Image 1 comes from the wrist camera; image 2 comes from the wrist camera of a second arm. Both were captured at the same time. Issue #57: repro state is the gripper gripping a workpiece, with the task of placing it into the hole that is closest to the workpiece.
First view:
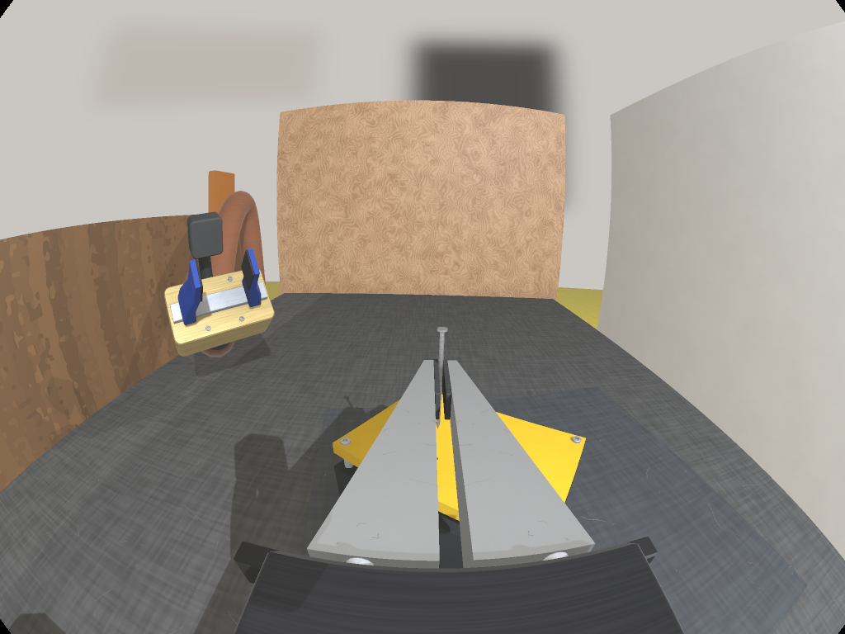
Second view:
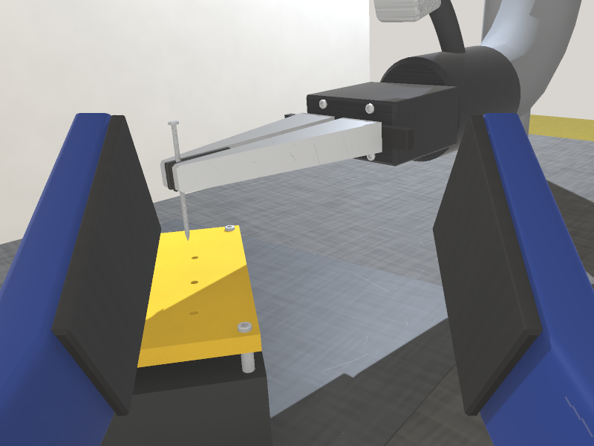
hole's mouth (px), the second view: (194, 282)
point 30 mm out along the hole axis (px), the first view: (437, 413)
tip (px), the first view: (437, 428)
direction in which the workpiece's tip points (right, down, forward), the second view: [0.05, 0.94, 0.34]
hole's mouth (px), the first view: (435, 458)
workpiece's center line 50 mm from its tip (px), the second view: (174, 129)
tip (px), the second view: (188, 240)
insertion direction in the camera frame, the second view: [0.05, 0.94, 0.34]
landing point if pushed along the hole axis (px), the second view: (193, 282)
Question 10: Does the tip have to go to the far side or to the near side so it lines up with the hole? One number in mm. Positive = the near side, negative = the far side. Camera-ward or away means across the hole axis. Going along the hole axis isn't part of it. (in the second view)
0.5
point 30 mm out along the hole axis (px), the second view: (186, 220)
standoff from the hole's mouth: 20.4 mm
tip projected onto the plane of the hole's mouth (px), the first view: (436, 458)
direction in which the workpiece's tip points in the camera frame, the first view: [-0.02, 0.96, 0.29]
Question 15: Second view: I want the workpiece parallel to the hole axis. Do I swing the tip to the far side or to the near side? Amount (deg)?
0°
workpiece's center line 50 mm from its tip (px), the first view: (442, 335)
